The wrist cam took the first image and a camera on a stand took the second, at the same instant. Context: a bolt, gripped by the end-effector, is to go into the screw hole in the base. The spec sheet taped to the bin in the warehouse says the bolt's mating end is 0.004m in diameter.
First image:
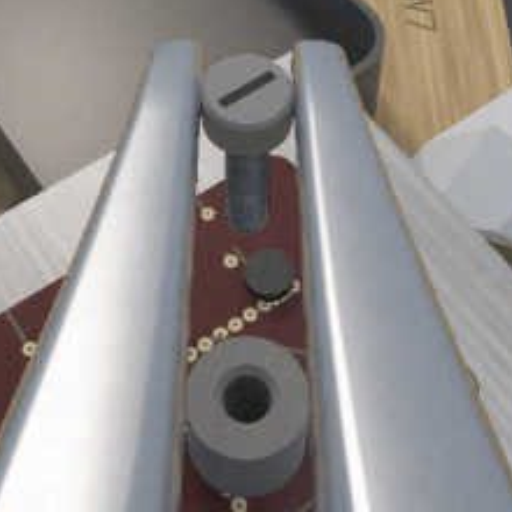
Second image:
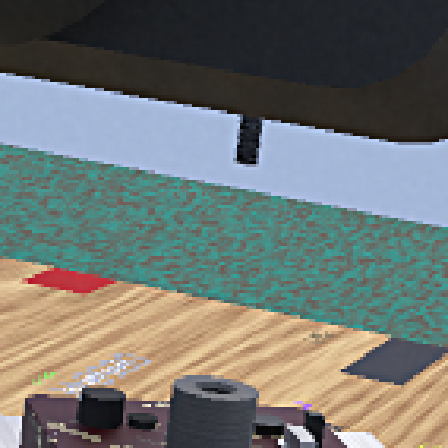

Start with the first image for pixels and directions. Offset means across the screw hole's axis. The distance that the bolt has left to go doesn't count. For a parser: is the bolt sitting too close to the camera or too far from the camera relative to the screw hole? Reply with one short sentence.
It is too far from the camera.
